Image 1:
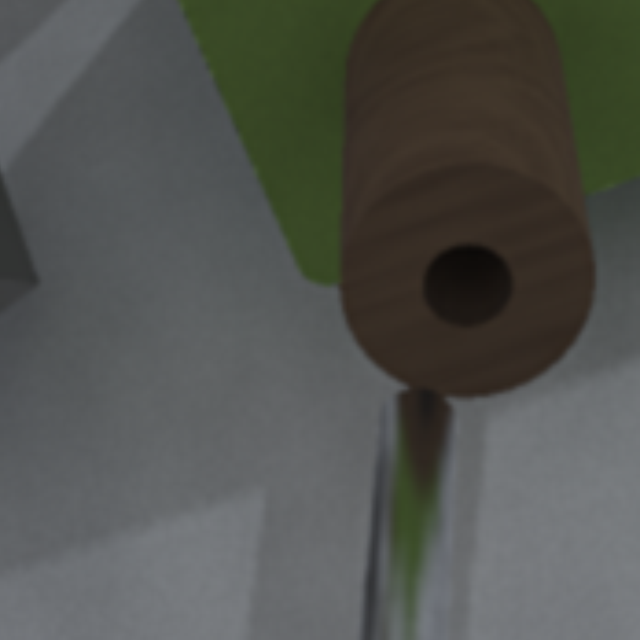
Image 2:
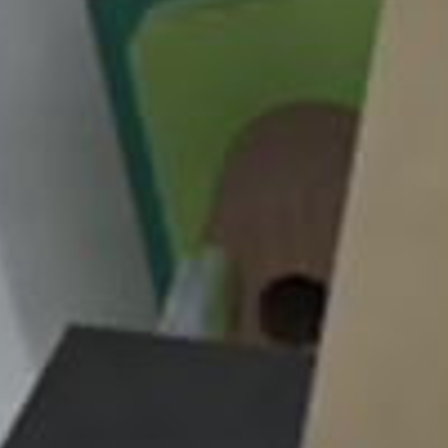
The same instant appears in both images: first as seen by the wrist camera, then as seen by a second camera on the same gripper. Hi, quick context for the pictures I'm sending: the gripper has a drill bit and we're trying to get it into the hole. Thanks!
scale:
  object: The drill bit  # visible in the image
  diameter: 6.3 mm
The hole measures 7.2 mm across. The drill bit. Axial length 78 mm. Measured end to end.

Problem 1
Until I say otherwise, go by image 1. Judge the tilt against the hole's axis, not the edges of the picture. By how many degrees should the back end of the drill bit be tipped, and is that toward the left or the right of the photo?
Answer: 3°, toward the right.

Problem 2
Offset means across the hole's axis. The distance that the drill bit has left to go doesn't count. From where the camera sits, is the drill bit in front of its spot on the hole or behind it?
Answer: behind

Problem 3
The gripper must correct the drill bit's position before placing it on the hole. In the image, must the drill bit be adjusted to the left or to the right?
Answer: To the right

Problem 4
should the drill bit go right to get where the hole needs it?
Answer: yes
